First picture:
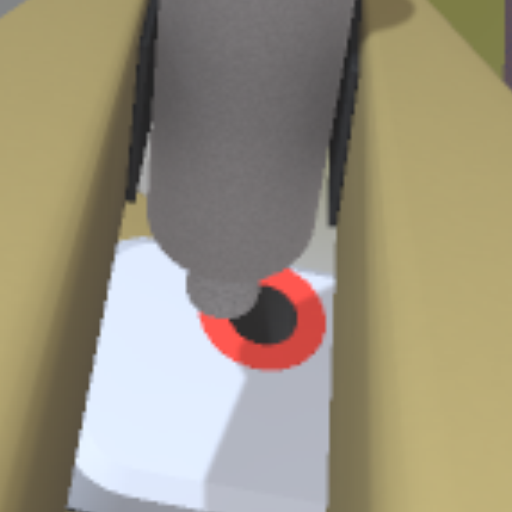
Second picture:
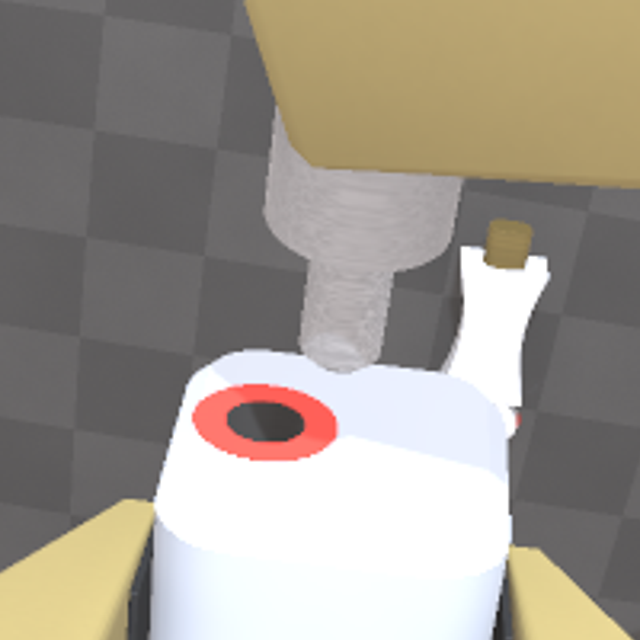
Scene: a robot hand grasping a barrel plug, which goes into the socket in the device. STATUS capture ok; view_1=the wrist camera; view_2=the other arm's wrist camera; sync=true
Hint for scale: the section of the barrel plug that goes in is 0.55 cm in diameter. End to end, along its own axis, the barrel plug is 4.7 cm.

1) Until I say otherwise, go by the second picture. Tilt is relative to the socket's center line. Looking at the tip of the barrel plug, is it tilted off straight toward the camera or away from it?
Away
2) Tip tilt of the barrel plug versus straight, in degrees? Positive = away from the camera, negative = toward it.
+8°
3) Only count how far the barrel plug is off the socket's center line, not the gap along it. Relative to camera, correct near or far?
Far
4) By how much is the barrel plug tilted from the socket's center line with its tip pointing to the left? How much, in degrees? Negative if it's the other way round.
+1
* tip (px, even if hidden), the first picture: (221, 293)
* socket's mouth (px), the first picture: (262, 314)
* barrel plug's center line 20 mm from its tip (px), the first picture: (240, 136)
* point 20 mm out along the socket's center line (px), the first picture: (322, 173)
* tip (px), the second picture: (338, 355)
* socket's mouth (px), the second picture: (265, 422)
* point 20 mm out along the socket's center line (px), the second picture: (290, 167)
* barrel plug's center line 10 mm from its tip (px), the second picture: (356, 231)
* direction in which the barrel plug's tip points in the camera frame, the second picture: [-0.16, 0.78, 0.61]
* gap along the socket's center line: 8.8 mm
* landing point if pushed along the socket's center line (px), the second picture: (325, 465)
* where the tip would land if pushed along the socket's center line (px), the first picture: (199, 351)
